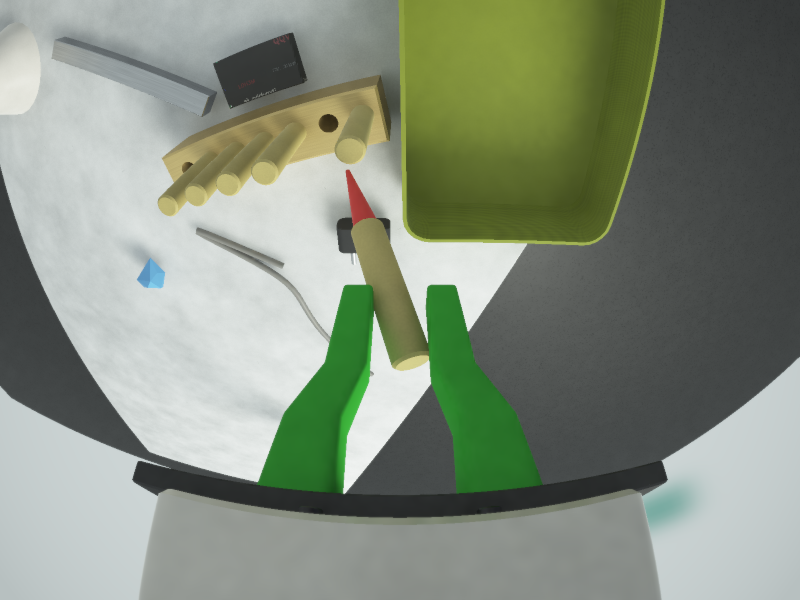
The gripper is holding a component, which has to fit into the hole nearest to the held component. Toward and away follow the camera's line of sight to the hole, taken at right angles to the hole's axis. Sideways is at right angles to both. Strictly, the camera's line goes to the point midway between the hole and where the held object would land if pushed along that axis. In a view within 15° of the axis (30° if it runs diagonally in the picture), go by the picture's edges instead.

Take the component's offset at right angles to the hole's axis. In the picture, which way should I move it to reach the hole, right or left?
left
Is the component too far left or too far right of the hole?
right
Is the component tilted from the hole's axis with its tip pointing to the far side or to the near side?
near side
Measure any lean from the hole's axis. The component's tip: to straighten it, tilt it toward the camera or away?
Away, by 5°.
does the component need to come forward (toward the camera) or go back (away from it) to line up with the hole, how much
forward, 2.1 mm
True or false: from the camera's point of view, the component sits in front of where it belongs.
False
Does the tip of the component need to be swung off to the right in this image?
Yes.
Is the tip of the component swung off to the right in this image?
No.
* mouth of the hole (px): (328, 123)
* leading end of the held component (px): (347, 171)
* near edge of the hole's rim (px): (332, 114)
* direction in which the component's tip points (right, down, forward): [-0.29, -0.83, 0.48]
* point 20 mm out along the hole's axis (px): (321, 134)
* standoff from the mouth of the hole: 44.6 mm
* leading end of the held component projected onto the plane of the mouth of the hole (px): (357, 139)
